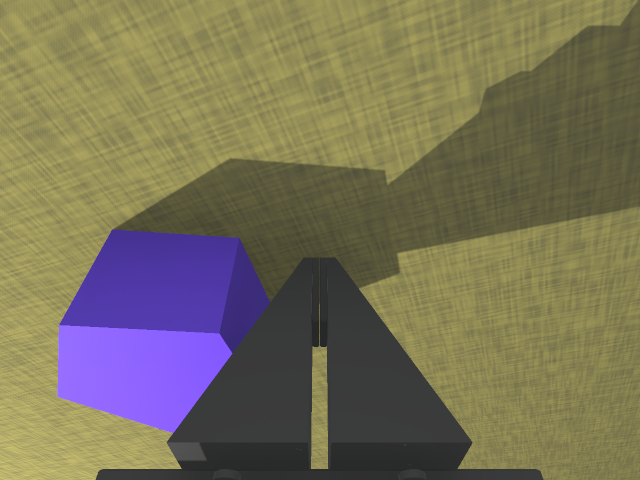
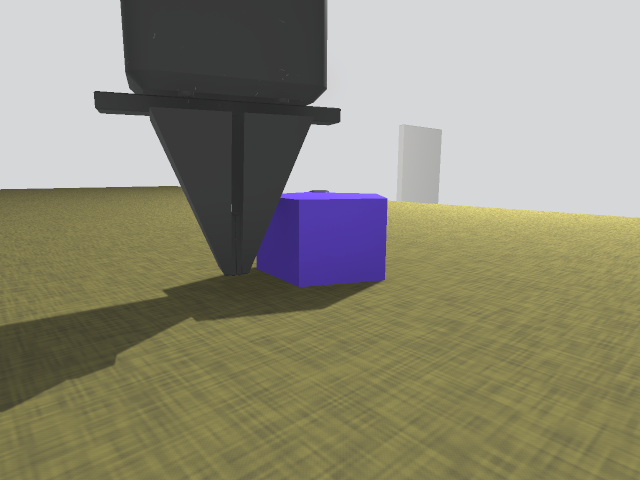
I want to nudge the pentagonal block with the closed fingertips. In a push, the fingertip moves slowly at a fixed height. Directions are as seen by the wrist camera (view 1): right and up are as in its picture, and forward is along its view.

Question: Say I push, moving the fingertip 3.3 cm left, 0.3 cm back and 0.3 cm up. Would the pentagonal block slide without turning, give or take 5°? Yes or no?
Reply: No

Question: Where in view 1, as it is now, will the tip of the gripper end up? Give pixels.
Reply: (216, 262)

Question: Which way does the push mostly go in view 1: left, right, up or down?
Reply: left

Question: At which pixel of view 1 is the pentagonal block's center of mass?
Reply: (173, 332)

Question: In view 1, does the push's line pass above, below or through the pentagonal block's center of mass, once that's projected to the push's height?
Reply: Above it
